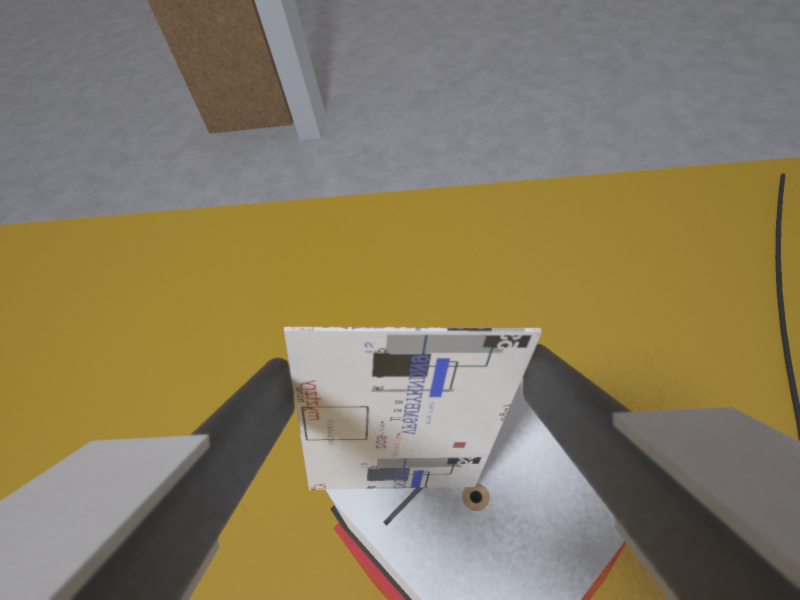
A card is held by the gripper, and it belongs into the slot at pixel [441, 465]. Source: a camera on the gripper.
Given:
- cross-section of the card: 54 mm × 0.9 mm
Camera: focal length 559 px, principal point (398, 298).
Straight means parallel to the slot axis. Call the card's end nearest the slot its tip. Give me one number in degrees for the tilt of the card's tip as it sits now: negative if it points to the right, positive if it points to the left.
+9°
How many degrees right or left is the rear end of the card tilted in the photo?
9° right.
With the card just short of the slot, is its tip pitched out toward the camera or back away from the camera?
Out toward the camera
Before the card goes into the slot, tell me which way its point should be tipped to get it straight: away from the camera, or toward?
Away
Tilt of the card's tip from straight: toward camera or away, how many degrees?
Toward, 3°
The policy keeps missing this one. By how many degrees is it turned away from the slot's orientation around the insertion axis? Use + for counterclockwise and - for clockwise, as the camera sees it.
-42°
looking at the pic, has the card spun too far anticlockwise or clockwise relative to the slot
clockwise
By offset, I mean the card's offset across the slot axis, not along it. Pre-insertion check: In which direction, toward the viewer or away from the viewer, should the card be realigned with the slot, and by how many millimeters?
Away from the viewer, 7.6 mm
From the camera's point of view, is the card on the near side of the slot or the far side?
The near side.
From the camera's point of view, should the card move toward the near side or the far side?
Toward the far side.
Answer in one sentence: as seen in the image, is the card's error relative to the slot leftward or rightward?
Its error is leftward.
